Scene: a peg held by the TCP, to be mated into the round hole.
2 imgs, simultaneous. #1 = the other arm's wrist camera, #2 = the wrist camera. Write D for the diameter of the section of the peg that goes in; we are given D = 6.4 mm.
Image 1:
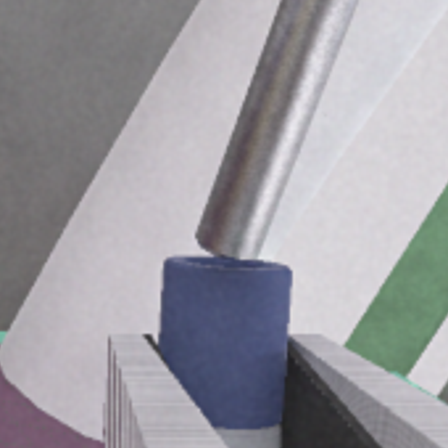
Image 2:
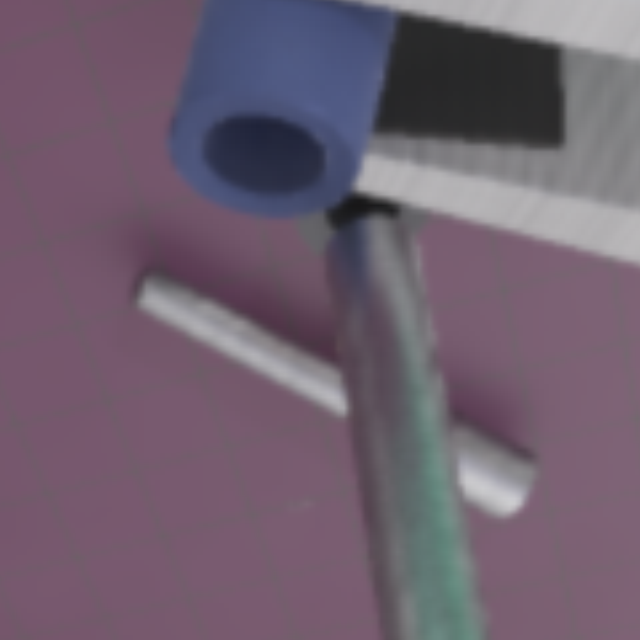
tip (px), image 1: (224, 251)
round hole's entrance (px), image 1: (227, 262)
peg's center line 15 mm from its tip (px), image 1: (279, 105)
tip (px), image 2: (368, 243)
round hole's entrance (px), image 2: (261, 160)
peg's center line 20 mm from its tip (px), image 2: (407, 472)
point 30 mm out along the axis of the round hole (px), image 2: (165, 545)
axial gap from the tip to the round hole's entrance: 2.0 mm
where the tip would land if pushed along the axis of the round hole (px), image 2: (373, 220)
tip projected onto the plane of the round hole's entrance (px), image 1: (222, 272)
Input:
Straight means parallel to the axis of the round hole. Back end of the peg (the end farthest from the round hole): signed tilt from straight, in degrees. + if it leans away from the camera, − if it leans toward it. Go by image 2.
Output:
-10.5°
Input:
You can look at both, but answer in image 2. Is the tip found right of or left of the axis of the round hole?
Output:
right
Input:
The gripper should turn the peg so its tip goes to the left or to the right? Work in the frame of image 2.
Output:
So the tip goes to the right.
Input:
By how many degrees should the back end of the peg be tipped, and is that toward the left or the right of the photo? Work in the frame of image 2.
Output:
15.7°, toward the left.
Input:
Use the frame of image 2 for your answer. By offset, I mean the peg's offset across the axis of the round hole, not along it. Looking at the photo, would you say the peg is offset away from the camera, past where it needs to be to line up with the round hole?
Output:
Yes
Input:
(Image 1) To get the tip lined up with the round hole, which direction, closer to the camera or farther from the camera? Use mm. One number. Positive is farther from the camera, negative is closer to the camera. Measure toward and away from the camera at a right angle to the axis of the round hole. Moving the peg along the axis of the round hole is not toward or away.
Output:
9.4
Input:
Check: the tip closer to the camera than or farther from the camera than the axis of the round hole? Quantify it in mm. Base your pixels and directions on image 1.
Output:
9.4 mm closer
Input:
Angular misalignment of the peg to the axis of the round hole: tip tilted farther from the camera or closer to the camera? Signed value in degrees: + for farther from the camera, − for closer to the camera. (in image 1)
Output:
10.4
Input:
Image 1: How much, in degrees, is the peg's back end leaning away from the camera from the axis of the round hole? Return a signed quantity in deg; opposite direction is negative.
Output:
-10.4
